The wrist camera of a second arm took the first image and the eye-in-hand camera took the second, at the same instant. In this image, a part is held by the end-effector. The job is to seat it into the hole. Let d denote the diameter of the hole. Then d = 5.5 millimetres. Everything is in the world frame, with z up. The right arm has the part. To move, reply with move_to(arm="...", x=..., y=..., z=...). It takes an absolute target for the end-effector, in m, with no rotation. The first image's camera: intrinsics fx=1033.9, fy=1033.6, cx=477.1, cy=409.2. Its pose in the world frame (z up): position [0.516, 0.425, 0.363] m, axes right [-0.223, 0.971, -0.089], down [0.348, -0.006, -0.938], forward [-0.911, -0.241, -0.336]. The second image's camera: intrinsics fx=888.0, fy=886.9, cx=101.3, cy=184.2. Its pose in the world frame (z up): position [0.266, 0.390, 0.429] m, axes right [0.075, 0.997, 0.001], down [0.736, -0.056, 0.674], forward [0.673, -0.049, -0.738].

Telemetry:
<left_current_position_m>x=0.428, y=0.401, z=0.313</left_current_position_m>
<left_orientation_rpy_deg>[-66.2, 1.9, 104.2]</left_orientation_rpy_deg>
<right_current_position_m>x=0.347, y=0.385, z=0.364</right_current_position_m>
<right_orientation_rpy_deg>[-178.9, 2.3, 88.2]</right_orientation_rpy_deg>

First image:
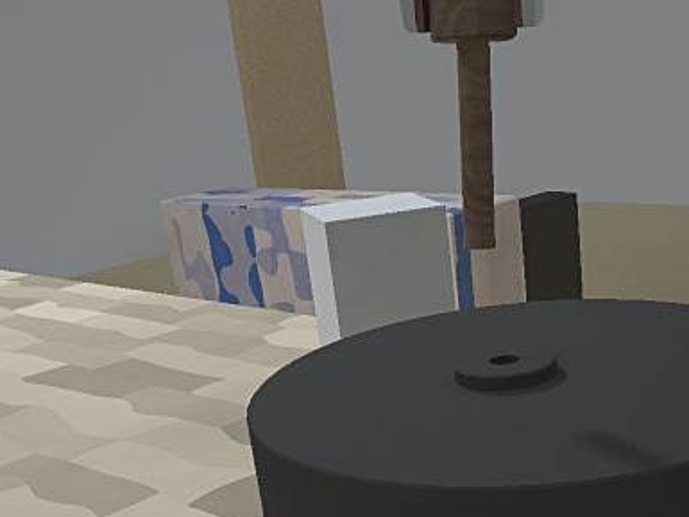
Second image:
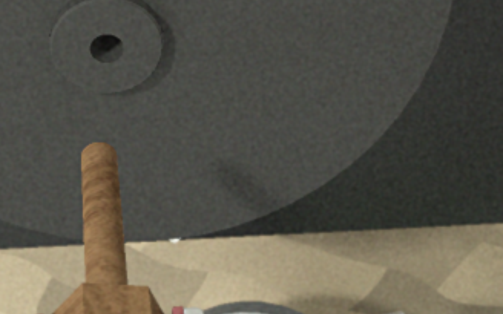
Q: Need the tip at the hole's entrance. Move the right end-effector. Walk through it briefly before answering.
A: Now at x=0.347, y=0.385, z=0.364
Move by x=-0.005, y=0.002, z=-0.021
x: 0.347 - 0.005 = 0.342
y: 0.385 + 0.002 = 0.387
z: 0.364 - 0.021 = 0.343
Answer: move_to(arm="right", x=0.342, y=0.387, z=0.343)

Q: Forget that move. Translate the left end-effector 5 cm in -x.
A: move_to(arm="left", x=0.378, y=0.401, z=0.313)
